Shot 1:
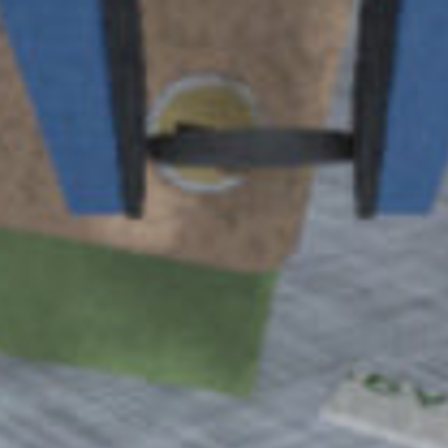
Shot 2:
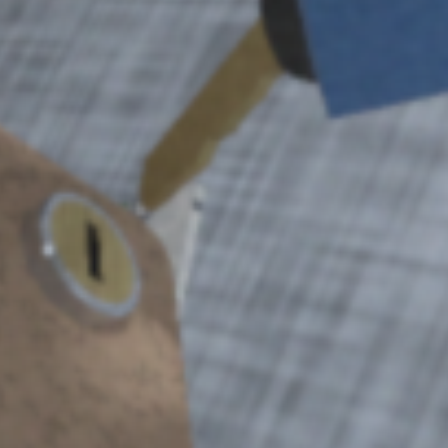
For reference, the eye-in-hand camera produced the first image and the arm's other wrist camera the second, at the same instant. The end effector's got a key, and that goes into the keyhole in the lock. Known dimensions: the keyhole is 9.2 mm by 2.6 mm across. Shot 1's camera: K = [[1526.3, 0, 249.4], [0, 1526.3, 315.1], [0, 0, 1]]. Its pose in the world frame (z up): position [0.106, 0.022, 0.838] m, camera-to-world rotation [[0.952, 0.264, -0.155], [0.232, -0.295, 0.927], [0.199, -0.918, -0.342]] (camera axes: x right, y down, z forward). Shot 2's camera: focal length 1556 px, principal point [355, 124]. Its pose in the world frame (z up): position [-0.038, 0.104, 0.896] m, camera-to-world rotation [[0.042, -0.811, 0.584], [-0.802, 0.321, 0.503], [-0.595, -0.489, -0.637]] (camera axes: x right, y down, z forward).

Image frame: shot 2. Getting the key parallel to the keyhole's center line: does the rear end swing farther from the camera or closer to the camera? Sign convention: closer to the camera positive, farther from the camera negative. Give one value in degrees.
-13

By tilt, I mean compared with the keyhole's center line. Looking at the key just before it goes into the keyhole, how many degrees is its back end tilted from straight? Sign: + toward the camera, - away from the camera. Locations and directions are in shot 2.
+13°

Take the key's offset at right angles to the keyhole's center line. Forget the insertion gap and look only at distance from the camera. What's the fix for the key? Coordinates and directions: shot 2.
Move it toward the camera.

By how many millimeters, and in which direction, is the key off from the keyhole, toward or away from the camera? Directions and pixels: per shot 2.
4.9 mm away from the camera
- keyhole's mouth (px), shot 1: [206, 135]
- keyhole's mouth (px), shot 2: [93, 251]
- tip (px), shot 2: [147, 201]
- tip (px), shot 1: [235, 168]

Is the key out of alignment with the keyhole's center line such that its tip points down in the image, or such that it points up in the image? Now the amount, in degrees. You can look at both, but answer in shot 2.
down, 12°

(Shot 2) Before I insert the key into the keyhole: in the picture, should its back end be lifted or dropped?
Dropped
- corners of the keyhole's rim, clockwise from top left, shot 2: [84, 218], [98, 228], [102, 285], [87, 275]
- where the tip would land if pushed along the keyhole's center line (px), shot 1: [234, 155]
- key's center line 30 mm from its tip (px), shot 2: [277, 44]
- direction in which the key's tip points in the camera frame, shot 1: [-0.05, -0.04, 1.00]

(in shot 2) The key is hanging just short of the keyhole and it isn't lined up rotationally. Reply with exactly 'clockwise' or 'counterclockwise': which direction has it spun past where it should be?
counterclockwise
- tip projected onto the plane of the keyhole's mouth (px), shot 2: [103, 231]
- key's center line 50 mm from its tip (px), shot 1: [253, 144]
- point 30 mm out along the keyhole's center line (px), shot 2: [281, 124]
